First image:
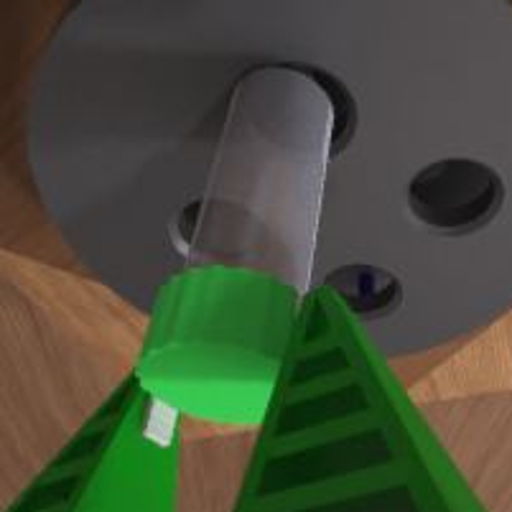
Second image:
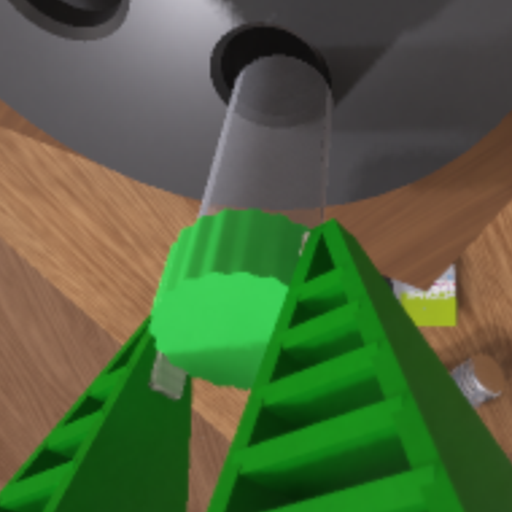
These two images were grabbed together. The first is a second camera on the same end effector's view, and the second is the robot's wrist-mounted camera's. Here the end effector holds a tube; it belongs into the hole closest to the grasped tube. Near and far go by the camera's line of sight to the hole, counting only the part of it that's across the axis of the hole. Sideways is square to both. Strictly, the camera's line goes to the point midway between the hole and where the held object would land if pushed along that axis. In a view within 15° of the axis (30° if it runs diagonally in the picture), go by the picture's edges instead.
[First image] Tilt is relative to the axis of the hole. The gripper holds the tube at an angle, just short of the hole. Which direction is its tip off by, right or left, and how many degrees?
Right, 3 degrees

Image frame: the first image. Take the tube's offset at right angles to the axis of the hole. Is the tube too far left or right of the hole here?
left

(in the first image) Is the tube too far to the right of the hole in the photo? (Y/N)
N

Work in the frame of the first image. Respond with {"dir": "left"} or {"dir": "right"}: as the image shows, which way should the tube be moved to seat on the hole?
{"dir": "right"}

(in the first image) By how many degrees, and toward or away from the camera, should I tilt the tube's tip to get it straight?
4 degrees, away from the camera.

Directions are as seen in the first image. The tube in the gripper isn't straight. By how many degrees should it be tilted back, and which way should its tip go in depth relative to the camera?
4°, tip away from the camera

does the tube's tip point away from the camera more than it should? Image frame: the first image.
no

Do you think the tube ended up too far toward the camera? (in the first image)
Yes

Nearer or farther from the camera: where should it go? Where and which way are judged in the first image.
farther
